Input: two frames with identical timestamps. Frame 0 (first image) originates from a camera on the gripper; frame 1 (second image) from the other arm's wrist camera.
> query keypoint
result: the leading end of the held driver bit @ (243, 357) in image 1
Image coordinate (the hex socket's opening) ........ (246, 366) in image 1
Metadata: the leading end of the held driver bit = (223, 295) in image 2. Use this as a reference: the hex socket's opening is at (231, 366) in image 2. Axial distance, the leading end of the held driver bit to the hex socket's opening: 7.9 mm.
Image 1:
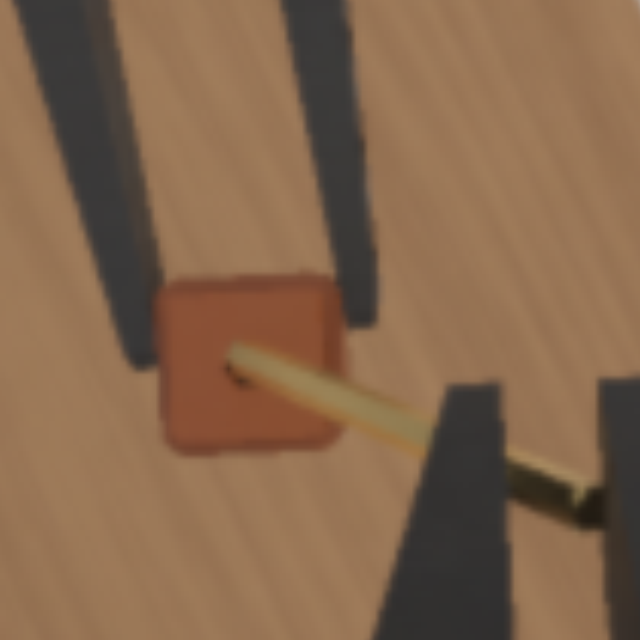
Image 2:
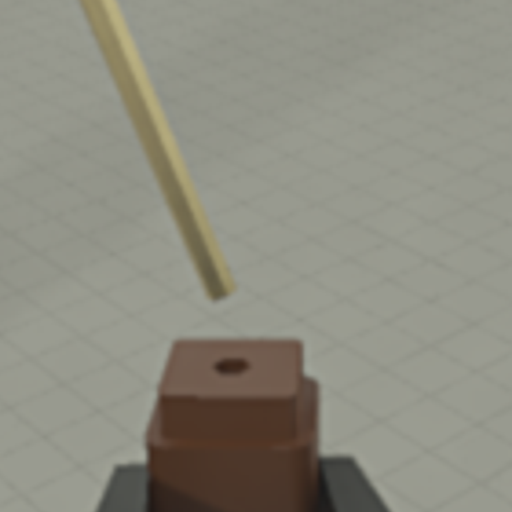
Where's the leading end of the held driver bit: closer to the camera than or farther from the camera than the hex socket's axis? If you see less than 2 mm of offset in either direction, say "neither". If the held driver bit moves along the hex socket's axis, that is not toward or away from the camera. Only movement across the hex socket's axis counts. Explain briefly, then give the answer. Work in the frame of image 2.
Tip at (223, 295), hex socket at (231, 366)
Gap along the axis ≈ 7.9 mm
Pushed straight in, it lands at (226, 370)
Its miss has a component of 4.1 px closer to the camera
Scale that way ≈ 4.55 px/mm
Offset = 4.1 / 4.55 = 0.9 mm
So: neither

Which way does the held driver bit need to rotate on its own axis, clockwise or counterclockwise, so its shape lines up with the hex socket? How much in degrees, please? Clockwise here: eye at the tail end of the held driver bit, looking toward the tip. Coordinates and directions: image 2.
Can't tell exactly from this view: somewhere between 21 degrees clockwise and 18 degrees counterclockwise. A closer look or another angle would help.

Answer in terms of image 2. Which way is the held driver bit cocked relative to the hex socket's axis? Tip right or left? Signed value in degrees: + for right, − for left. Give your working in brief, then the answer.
Tip at (223, 295)
20 mm back along its center line: (138, 96)
If it were straight, that would be at (212, 85)
The difference has a component of 76.0 px left
At about 11.23 px/mm, that's 76.0 / 11.23 = 6.8 mm
Its tail end leans asin(6.8 / 20) = 20° that way, so its tip points right
So: +20

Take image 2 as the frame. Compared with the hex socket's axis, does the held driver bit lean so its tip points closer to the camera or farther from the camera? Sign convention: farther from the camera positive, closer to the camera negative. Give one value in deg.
-10

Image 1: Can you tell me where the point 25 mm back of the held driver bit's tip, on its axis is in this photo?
(345, 401)

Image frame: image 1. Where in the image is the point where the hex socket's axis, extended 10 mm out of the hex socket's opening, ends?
(237, 369)

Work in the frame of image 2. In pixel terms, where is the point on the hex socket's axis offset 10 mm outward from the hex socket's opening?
(227, 270)

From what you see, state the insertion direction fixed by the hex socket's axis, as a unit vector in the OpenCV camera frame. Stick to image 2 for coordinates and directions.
[0.06, 0.89, 0.46]

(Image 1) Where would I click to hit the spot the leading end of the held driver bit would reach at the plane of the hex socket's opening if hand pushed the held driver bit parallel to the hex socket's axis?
(250, 354)
